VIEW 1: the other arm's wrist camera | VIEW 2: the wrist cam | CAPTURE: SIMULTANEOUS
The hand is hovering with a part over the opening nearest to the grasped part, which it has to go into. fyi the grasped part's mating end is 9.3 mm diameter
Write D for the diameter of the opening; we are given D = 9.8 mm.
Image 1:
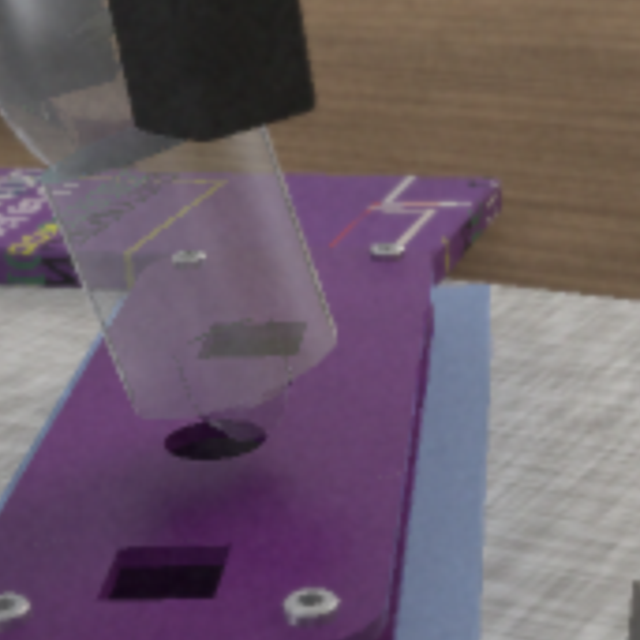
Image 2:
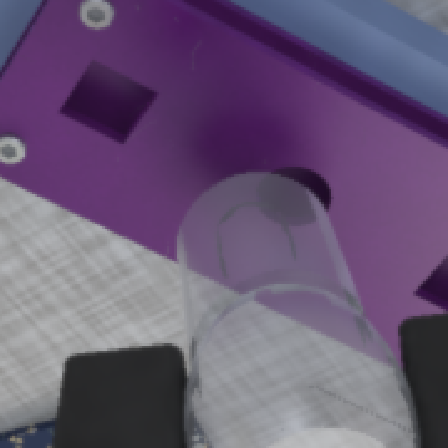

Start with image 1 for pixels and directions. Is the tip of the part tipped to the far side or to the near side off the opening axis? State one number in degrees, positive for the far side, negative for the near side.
-4

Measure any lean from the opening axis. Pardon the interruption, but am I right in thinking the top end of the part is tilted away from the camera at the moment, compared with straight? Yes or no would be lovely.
Yes

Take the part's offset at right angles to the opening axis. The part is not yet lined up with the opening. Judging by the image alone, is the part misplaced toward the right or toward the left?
Toward the right

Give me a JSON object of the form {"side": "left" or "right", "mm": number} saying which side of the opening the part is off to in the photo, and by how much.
{"side": "right", "mm": 3.9}

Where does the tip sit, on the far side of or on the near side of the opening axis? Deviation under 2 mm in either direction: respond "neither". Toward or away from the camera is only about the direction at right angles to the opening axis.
Near side

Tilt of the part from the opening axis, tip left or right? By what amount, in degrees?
Right, 15 degrees
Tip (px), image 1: [257, 429]
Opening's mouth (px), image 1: [215, 439]
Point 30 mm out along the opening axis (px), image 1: [180, 112]
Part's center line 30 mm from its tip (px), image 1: [134, 105]
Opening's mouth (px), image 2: [293, 196]
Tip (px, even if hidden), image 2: [248, 221]
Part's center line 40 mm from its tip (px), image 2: [303, 438]
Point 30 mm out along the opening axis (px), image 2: [297, 389]
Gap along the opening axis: 2.6 mm
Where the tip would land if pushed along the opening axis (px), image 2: [249, 207]
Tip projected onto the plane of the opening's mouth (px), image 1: [259, 455]
